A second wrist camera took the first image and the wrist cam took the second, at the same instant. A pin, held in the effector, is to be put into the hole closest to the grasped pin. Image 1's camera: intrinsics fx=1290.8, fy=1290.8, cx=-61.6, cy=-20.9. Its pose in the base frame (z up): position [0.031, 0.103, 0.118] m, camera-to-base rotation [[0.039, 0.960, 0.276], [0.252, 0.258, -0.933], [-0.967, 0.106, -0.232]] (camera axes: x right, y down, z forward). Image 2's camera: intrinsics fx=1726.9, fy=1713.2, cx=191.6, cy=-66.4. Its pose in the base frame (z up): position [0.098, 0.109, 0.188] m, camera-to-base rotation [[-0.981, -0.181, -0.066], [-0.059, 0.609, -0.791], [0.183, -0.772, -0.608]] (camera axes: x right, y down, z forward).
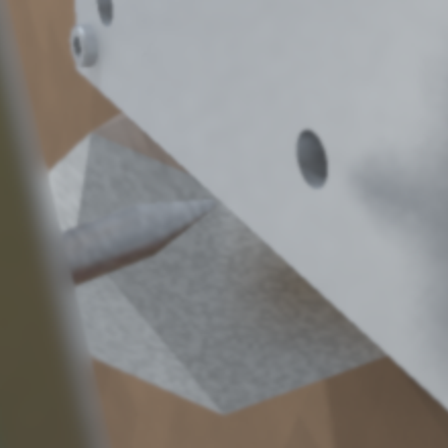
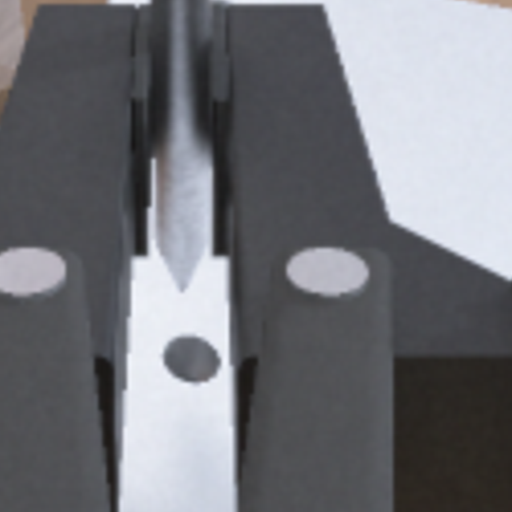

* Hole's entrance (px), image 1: (311, 159)
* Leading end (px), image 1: (214, 203)
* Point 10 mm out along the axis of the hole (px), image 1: (209, 175)
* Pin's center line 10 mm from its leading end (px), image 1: (113, 241)
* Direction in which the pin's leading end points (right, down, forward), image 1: [0.93, -0.29, 0.24]
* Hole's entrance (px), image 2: (191, 358)
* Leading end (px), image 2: (182, 289)
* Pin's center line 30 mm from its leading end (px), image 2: (180, 53)
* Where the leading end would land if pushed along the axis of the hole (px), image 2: (163, 356)
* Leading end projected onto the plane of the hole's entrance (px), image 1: (312, 187)

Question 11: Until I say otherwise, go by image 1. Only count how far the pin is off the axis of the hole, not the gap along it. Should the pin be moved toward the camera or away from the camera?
toward the camera

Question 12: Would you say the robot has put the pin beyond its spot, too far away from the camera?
Yes

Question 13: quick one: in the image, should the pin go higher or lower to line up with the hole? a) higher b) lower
a

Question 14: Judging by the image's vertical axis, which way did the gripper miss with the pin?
Down

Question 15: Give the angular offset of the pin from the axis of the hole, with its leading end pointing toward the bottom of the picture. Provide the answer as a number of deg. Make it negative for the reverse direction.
-11

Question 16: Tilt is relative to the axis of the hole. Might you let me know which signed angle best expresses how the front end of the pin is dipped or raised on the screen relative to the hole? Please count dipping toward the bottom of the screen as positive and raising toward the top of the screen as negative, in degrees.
-11°
